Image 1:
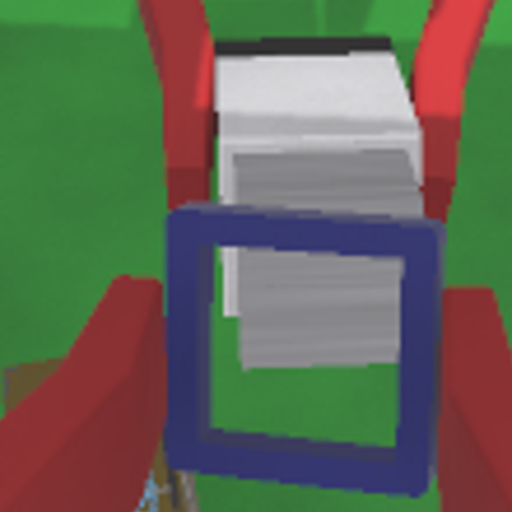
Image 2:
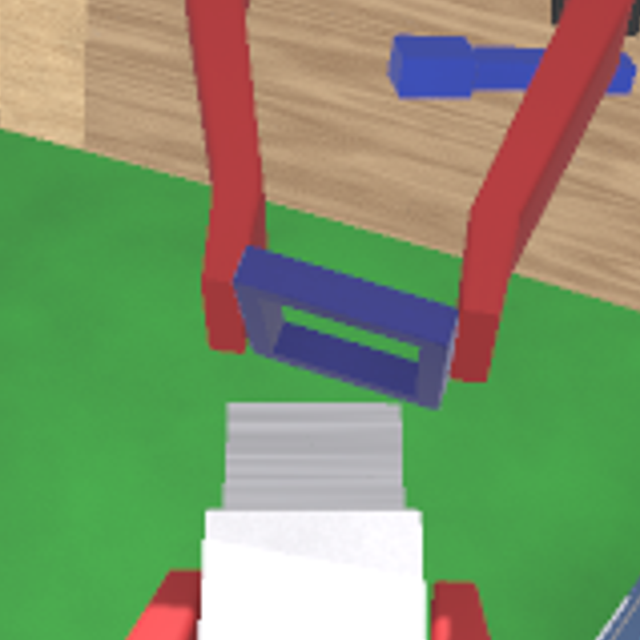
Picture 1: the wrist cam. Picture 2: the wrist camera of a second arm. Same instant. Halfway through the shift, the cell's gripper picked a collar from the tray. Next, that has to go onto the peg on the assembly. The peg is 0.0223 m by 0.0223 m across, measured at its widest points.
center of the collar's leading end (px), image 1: [309, 342]
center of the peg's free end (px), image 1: [330, 287]
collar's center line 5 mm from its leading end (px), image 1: [297, 353]
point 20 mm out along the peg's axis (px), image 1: [344, 373]
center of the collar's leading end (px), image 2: [341, 350]
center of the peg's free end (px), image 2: [315, 446]
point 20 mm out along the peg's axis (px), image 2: [316, 327]
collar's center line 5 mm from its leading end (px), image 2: [352, 318]
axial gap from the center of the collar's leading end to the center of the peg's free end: 15 mm
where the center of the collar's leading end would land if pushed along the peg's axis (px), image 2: [341, 442]
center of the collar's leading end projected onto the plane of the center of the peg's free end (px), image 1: [300, 279]
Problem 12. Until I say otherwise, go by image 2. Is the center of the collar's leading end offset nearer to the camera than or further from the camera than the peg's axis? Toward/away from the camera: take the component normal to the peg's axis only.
nearer
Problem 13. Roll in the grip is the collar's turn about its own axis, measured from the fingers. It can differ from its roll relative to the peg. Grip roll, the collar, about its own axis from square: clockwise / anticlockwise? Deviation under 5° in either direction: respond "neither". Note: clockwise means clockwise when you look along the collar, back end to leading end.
neither
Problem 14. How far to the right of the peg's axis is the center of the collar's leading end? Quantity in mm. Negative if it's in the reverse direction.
4
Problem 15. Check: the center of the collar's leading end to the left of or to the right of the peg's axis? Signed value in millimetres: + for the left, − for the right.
-4
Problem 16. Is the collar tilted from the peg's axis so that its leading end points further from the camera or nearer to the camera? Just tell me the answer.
further
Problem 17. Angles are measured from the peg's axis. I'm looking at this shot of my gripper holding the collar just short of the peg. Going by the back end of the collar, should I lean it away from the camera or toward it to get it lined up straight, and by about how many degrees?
Away from the camera, 16°
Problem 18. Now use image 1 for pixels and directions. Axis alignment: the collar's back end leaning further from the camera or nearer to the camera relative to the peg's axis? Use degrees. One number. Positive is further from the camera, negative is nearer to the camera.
-18
